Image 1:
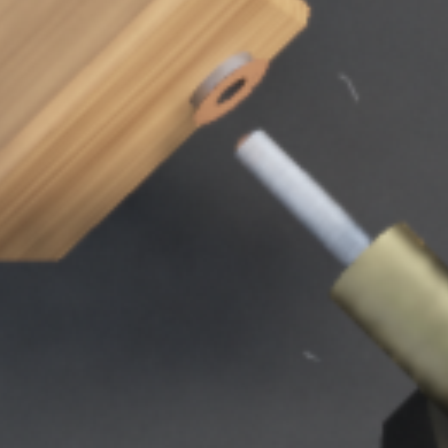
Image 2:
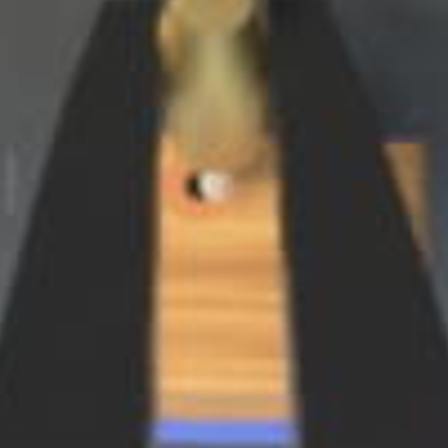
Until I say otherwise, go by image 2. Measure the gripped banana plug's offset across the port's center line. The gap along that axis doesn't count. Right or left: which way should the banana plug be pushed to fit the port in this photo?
It should be pushed to the left.
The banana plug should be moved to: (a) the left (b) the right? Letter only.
a
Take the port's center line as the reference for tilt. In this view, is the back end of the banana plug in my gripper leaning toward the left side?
Yes
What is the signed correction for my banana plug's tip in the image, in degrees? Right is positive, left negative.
-4°
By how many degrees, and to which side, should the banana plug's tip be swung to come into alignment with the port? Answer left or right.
4 degrees, left
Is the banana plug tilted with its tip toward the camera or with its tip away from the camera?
It's tilted 2° with its tip away from the camera.
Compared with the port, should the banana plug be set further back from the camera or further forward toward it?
Further back
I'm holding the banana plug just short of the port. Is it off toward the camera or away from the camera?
It's off toward the camera.
